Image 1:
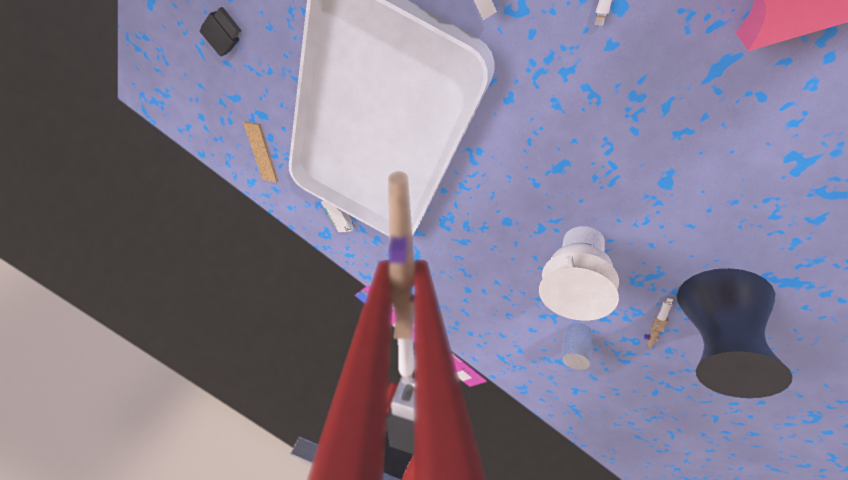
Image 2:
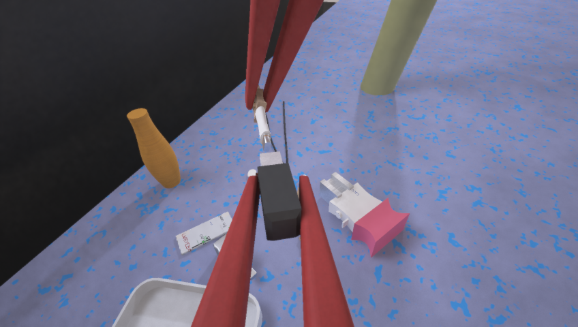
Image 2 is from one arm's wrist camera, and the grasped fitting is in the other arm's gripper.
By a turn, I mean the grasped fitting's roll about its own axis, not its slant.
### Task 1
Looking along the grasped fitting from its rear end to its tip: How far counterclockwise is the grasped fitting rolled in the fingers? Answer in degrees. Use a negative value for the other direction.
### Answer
-4
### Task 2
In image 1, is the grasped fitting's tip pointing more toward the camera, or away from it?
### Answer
away
